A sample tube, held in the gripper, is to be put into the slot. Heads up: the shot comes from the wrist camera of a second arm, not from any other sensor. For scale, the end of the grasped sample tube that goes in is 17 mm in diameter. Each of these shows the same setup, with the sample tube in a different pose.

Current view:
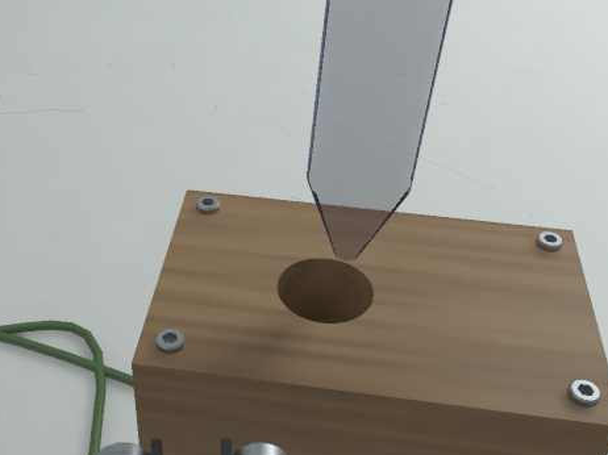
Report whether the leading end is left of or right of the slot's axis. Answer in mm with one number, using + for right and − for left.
+2.7
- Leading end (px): x=346, y=253
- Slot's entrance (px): x=325, y=289
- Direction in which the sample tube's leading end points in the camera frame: [-0.02, 0.73, 0.68]

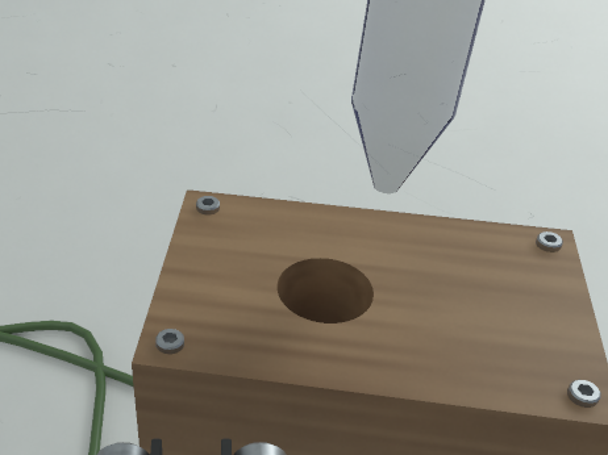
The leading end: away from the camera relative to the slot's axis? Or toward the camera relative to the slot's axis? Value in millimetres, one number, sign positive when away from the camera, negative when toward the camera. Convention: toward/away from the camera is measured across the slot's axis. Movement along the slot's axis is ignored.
+9.7
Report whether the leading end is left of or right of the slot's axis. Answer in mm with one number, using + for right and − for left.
+7.5
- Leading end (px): x=385, y=187
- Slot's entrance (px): x=325, y=289
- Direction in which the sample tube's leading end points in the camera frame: [-0.05, 0.77, 0.63]

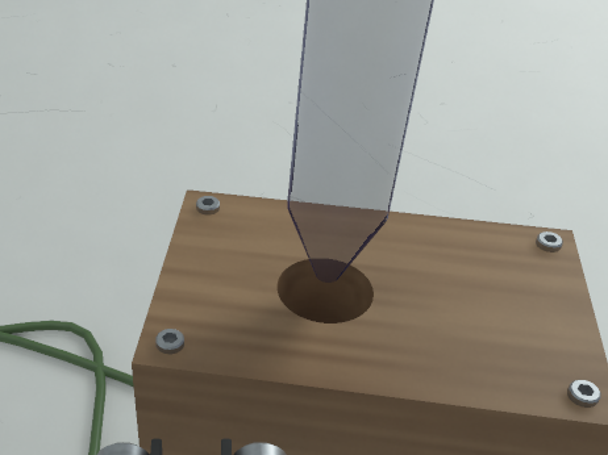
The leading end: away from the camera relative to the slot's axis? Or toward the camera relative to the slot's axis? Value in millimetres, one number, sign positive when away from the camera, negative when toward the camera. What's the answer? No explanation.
0.0
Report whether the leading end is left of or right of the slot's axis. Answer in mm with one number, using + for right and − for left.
0.0
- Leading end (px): x=327, y=274
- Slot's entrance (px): x=325, y=289
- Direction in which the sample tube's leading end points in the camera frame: [-0.01, 0.71, 0.71]

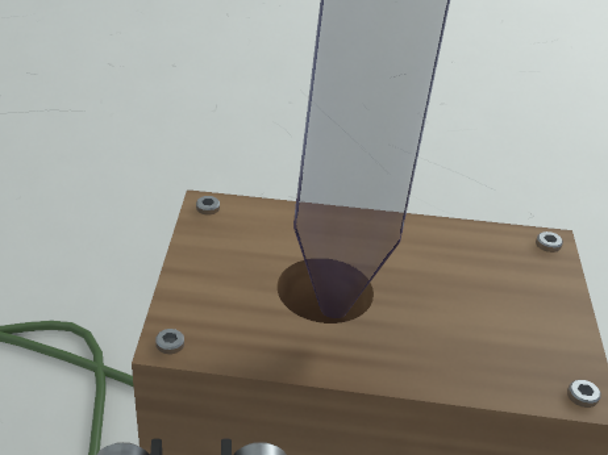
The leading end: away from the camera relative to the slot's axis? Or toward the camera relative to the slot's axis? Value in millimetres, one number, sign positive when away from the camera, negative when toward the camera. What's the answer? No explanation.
-11.4
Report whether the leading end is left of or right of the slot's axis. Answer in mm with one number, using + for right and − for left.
+2.1
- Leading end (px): x=333, y=311
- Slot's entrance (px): x=325, y=289
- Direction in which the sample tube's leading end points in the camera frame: [-0.06, 0.84, 0.55]

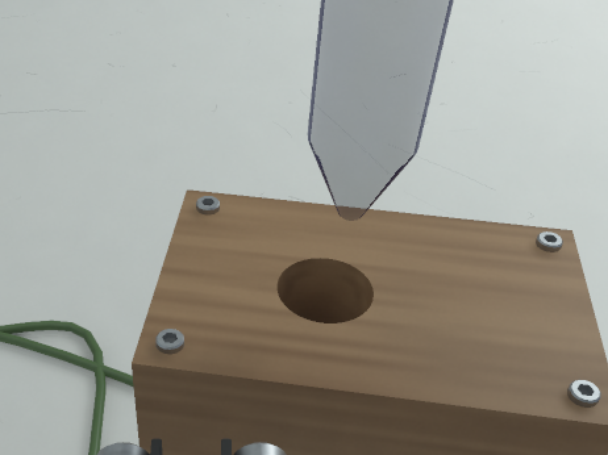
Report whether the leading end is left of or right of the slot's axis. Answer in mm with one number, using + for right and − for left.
+2.2
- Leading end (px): x=350, y=212
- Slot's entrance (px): x=325, y=289
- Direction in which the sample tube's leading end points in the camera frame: [0.01, 0.64, 0.76]

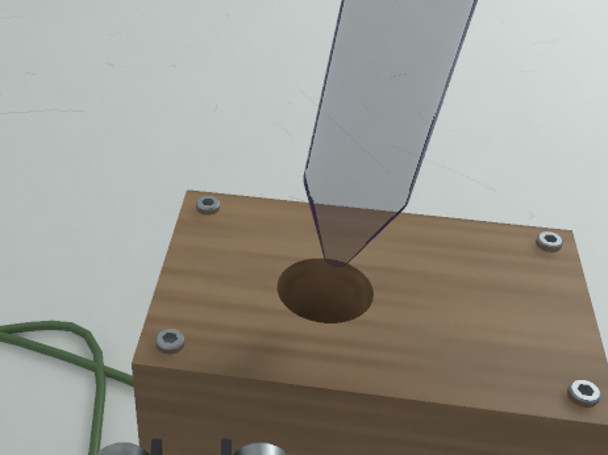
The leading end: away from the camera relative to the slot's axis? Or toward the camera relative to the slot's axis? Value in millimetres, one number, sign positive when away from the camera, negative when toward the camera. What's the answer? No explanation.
-3.6
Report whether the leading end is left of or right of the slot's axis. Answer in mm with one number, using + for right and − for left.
+1.1
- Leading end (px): x=336, y=259
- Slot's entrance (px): x=325, y=289
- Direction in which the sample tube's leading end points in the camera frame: [-0.10, 0.70, 0.71]

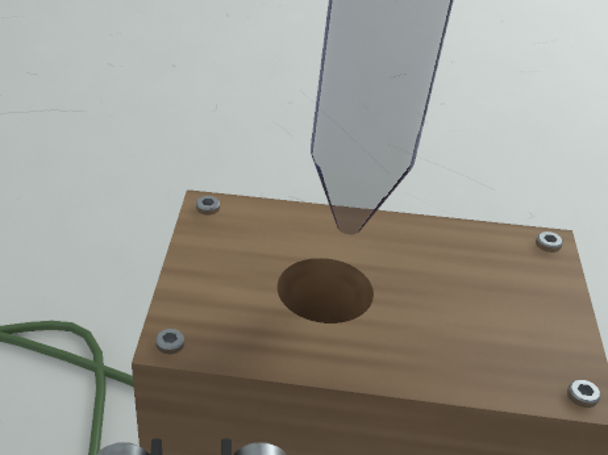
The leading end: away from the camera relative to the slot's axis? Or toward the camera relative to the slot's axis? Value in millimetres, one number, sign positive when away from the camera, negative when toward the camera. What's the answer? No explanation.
+4.0
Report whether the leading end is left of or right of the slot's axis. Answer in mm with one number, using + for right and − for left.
+2.4
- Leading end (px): x=349, y=227
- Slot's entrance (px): x=325, y=289
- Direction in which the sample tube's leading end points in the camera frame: [-0.02, 0.70, 0.71]

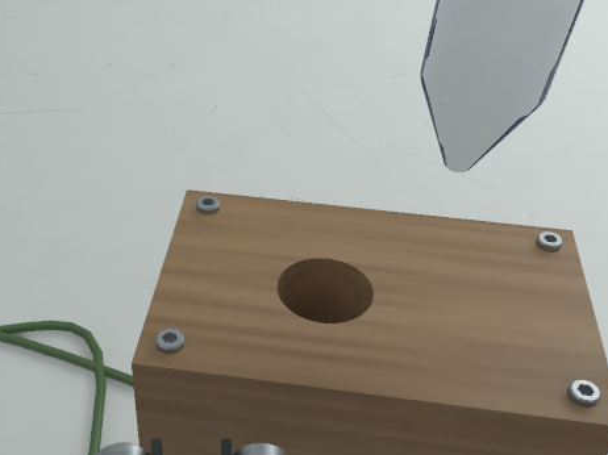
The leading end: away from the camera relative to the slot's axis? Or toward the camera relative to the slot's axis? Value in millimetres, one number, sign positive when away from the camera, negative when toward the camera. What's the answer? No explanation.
0.0
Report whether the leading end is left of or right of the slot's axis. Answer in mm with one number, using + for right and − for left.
+17.0
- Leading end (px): x=457, y=162
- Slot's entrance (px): x=325, y=289
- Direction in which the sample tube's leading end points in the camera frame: [0.03, 0.58, 0.82]
